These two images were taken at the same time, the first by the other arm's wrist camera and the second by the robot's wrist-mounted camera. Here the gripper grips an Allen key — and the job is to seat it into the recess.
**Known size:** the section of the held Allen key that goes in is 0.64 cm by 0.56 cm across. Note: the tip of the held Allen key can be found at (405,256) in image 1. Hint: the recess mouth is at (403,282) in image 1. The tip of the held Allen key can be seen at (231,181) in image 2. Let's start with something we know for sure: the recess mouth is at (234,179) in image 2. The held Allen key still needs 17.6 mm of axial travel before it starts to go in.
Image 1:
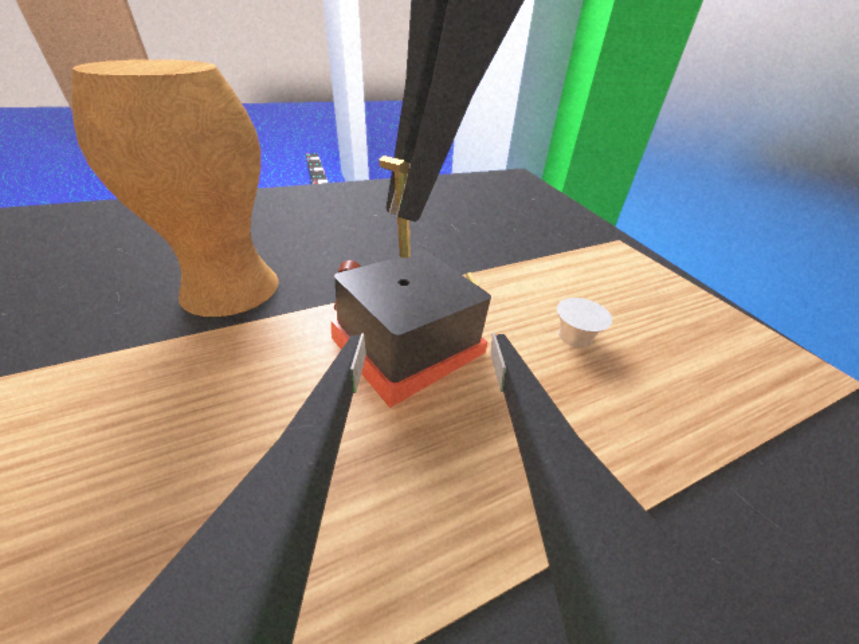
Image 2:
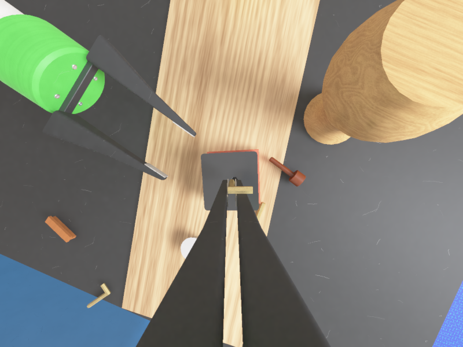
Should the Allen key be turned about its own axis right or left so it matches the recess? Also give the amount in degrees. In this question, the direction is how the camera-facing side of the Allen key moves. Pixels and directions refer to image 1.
Can't tell exactly from this view: probably between 14° left and 30° right. A closer look or another angle would help.
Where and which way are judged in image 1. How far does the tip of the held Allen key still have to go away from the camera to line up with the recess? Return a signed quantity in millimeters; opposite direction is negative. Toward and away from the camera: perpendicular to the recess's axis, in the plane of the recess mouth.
0.9
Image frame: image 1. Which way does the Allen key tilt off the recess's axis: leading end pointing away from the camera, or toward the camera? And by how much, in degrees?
Toward, 6°
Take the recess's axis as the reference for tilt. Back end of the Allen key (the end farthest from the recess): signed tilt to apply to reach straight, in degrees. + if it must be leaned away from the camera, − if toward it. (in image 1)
-6°
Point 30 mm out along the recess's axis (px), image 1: (407,235)
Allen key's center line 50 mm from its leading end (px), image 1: (400,162)
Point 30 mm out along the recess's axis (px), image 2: (230,184)
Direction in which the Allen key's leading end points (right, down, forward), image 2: [0.00, -0.09, 1.00]
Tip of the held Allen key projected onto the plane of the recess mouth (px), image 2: (233,179)
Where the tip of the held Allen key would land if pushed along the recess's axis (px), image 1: (403,283)
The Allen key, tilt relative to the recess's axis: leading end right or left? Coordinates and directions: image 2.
Left
